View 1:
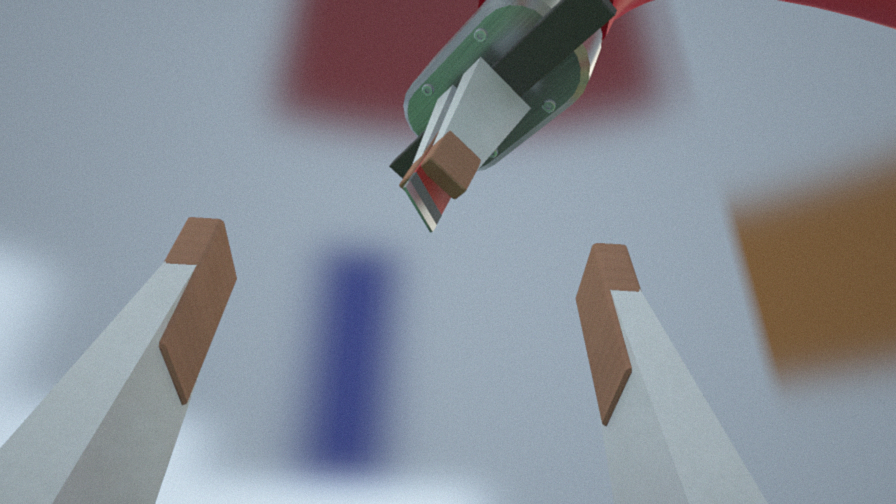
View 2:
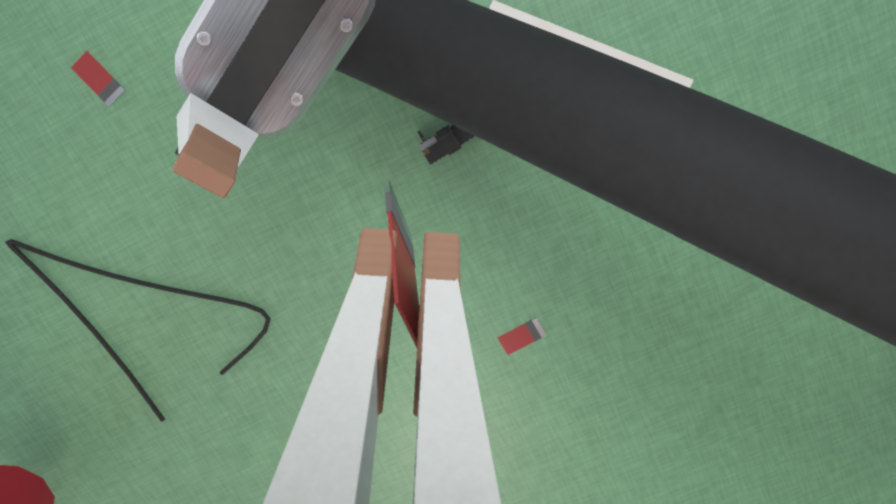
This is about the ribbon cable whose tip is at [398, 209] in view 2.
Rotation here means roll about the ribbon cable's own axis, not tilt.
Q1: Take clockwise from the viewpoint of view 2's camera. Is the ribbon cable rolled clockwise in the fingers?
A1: No
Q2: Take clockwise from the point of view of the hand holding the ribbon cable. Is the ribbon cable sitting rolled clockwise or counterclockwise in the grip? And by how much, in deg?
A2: Counterclockwise, 18 degrees
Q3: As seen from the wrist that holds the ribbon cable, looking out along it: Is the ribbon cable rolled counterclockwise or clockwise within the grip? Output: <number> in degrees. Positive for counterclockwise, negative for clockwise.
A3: 18
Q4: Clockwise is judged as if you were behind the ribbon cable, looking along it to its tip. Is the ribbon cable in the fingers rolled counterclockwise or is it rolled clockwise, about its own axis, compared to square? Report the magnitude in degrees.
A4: Counterclockwise, 18 degrees
